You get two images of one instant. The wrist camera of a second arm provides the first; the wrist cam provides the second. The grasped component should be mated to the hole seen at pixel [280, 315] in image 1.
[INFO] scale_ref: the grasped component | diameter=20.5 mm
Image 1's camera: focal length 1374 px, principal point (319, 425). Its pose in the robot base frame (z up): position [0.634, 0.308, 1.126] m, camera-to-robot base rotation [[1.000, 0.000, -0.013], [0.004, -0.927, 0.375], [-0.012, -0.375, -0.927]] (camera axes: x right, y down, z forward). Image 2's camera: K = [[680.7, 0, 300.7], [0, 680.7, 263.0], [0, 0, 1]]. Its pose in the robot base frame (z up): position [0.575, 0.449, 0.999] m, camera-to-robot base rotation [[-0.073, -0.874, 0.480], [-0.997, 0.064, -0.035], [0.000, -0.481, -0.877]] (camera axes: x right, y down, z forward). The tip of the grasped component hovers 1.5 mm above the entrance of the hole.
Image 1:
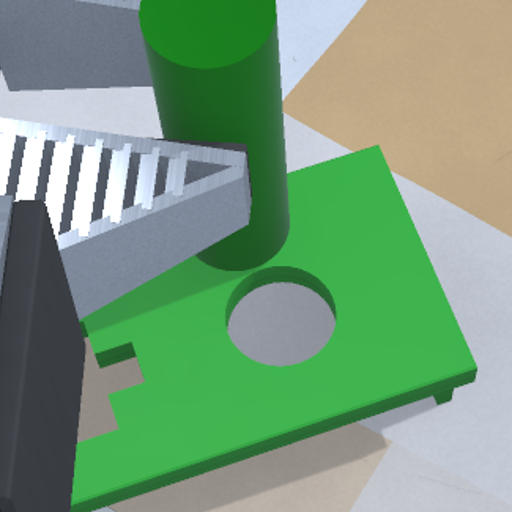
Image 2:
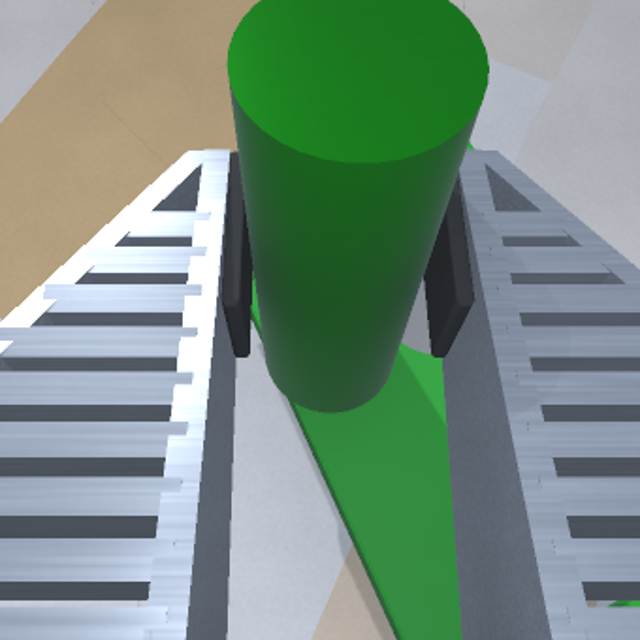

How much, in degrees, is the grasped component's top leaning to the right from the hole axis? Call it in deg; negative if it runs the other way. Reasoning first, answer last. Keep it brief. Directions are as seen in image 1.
Leading end at (236, 223)
50 mm back along its center line: (214, 59)
If it were straight, that would be at (214, 59)
The difference has a component of 0.0 px to the right
At about 6.42 px/mm, that's 0.0 / 6.42 = 0.0 mm
Its top leans asin(0.0 / 50) = 0° that way
Answer: 0
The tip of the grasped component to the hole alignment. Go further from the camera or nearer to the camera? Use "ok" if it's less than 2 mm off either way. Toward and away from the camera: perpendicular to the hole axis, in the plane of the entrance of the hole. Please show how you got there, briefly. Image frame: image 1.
Image 1: leading end at (236, 223), hole at (280, 315)
Image 2: leading end at (329, 349), hole at (435, 296)
Let g be the gap along the axis, d the offset away from image 1's camera, and s the offset to the right in image 1
s ≈ -6.4 mm
In image 1 it looks 18.0 mm out along the axis: 0.45 g + 0.89 d + 0.02 s = 18.0
In image 2 it looks -13.8 mm out along the axis: 0.47 g - 0.51 d + 0.72 s = -13.8
Solving: g = 1.6 mm, d = 19.5 mm
Answer: nearer
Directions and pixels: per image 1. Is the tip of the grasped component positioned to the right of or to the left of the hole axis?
left
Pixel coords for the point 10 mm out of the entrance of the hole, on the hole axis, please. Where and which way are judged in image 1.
(278, 290)
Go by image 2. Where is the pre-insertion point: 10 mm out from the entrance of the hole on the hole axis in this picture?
(446, 268)
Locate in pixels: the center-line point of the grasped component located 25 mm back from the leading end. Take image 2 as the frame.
(336, 275)
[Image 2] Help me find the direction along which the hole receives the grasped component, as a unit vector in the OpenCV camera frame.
[0.00, 0.48, 0.88]
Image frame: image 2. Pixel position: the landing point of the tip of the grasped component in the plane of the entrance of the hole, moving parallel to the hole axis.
(328, 352)
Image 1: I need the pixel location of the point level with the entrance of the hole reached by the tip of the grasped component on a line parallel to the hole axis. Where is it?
(236, 227)
